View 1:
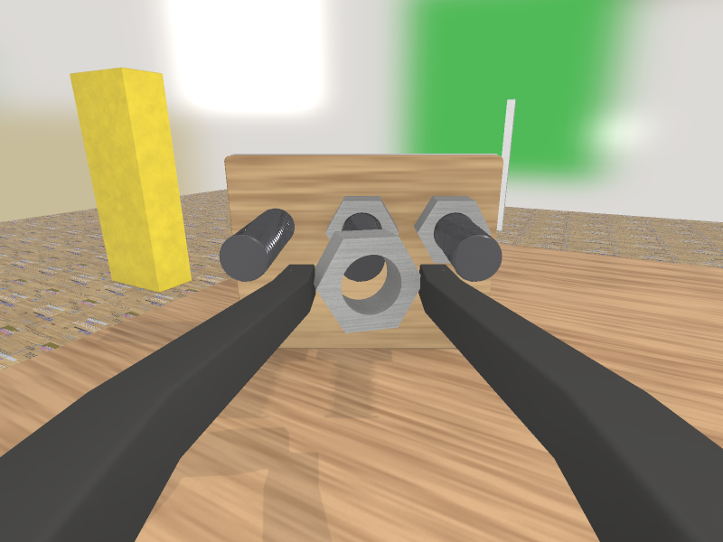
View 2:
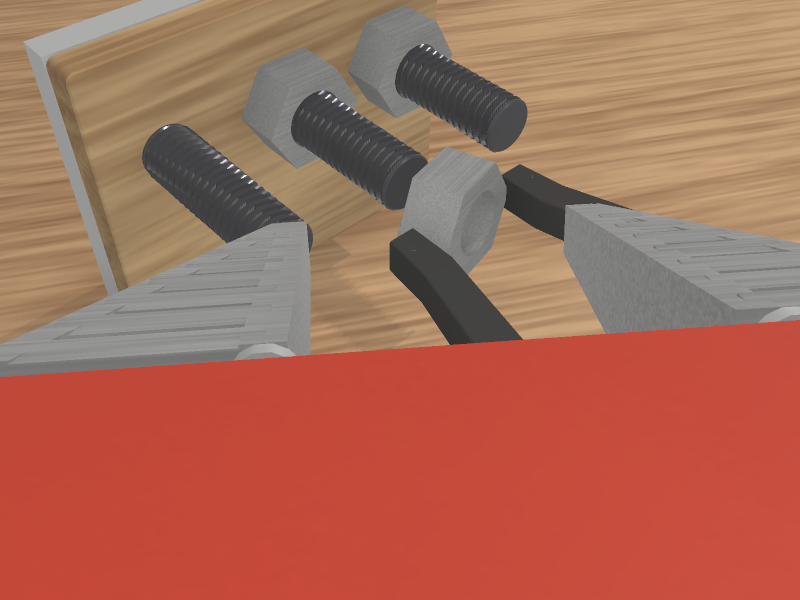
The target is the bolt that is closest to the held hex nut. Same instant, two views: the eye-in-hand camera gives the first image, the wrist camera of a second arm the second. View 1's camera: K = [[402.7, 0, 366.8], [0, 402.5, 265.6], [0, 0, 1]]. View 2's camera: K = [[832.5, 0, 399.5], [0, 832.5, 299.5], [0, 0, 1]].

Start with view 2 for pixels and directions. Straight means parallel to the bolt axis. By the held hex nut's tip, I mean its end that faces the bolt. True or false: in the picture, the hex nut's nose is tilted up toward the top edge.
False
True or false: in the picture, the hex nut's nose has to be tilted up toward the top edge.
True
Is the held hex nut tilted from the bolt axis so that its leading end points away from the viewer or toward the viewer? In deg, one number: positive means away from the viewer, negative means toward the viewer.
-6
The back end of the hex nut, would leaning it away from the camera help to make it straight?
No
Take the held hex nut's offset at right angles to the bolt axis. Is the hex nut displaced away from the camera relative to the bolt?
Yes
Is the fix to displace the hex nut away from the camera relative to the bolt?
No
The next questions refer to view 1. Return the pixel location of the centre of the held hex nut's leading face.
[360, 272]
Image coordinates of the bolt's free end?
[360, 259]
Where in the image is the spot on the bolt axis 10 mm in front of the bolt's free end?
[360, 267]
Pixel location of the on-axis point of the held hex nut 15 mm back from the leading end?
[370, 283]
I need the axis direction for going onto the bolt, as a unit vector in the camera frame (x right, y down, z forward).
[0.00, -0.31, 0.95]
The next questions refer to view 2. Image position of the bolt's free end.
[407, 183]
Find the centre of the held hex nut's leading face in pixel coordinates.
[429, 205]
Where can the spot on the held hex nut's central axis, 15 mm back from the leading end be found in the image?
[472, 221]
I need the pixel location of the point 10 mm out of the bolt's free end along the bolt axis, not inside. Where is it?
[430, 199]
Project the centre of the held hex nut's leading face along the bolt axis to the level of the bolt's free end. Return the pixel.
[407, 189]
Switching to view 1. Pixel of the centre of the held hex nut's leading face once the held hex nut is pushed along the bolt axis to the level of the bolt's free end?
[360, 264]
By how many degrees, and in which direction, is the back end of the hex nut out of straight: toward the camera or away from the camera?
5°, toward the camera
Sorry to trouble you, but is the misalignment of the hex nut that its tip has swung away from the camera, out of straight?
Yes
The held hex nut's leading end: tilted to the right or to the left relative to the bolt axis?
left
